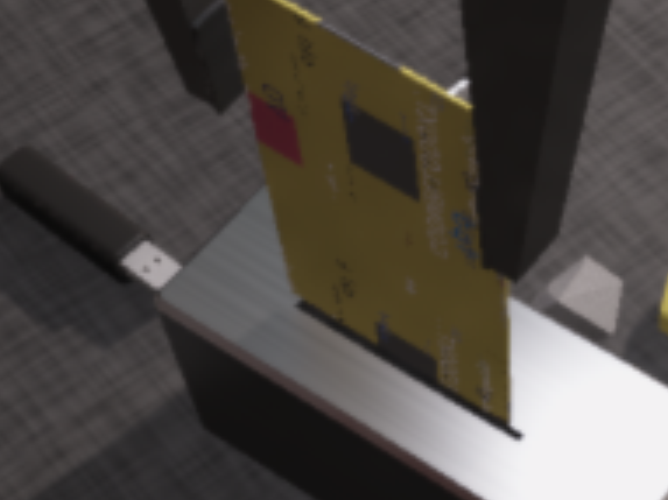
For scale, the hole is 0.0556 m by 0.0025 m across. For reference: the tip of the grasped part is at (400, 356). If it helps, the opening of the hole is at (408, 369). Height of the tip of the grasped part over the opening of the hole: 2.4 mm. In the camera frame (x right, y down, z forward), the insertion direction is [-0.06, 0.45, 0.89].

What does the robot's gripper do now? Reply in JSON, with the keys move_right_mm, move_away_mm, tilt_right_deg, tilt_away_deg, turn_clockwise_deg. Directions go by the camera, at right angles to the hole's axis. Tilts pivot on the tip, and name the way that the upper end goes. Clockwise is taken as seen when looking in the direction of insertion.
{"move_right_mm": 1.2, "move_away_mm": -1.9, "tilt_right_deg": -1, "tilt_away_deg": -1, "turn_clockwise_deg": 0}
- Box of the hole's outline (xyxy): [294, 298, 526, 443]
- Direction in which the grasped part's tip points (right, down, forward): [-0.07, 0.47, 0.88]
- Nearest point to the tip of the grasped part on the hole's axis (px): (407, 363)
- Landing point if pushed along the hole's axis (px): (401, 362)
